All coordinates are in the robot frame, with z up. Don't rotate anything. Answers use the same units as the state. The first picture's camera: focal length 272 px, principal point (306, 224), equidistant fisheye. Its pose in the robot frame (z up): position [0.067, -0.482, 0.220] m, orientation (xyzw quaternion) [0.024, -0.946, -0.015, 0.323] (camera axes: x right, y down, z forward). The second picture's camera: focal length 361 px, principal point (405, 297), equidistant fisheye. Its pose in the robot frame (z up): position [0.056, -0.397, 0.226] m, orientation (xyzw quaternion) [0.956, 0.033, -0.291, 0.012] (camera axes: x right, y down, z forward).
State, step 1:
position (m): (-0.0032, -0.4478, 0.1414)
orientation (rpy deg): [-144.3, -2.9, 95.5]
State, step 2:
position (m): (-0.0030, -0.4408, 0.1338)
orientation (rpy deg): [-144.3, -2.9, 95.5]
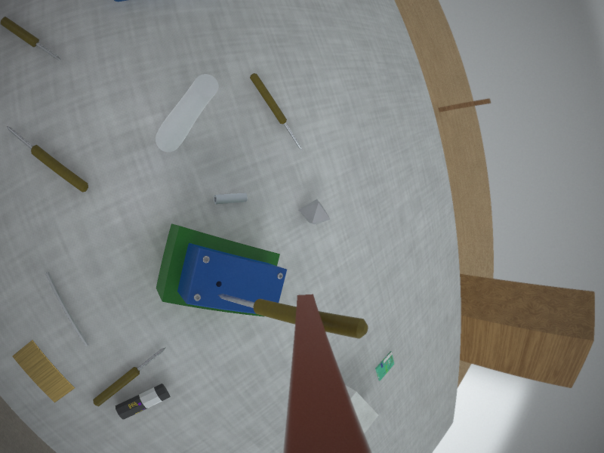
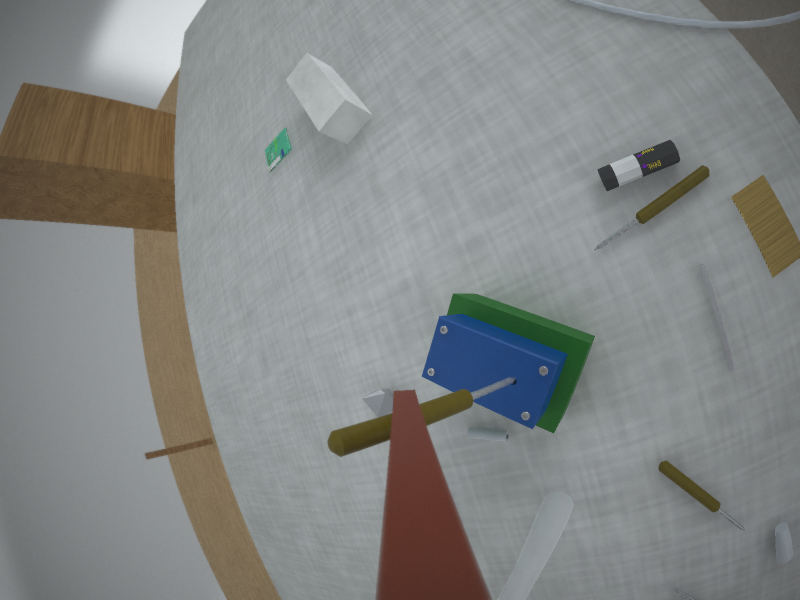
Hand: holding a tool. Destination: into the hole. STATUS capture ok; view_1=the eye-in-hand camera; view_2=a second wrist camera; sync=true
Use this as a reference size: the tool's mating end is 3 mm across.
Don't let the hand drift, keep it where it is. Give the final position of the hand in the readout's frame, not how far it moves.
(-0.0030, -0.4408, 0.1338)
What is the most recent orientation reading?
[-144.3, -2.9, 95.5]
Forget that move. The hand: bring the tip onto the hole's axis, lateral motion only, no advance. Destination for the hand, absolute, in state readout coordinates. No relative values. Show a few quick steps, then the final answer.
Now at (-0.0030, -0.4408, 0.1338)
Move by (-0.0038, -0.0041, 0.0000)
x: -0.0030 - 0.0038 = -0.0068
y: -0.4408 - 0.0041 = -0.4449
z: 0.1338 + 0.0000 = 0.1338
Answer: (-0.0068, -0.4449, 0.1338)
